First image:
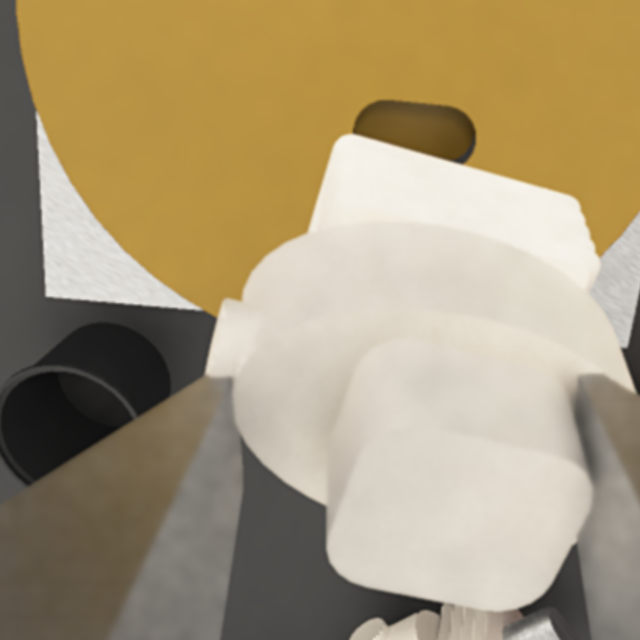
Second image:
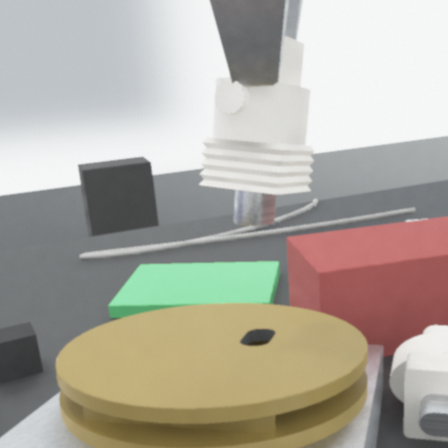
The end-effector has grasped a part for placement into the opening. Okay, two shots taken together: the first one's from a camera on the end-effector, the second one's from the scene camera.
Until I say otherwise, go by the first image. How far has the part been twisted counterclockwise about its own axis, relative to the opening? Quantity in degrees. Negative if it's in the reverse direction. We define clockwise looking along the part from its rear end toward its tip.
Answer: -12

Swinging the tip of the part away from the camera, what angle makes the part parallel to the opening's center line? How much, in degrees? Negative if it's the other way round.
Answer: 6

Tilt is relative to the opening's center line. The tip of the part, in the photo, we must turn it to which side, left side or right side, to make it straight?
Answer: right

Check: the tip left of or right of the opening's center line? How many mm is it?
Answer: 0.0 mm

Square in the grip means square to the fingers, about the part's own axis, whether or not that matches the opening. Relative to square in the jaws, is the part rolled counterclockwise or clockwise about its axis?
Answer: clockwise
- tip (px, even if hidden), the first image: (420, 227)
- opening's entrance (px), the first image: (414, 136)
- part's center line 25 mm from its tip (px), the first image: (429, 300)
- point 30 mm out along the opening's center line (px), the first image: (417, 182)
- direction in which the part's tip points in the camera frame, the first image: [-0.05, -0.61, 0.79]
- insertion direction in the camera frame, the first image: [-0.01, -0.52, 0.86]
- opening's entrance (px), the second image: (258, 337)
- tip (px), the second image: (254, 222)
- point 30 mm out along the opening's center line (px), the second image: (255, 274)
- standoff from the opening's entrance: 53.8 mm
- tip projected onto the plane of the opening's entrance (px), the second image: (257, 337)
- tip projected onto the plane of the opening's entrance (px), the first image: (414, 135)
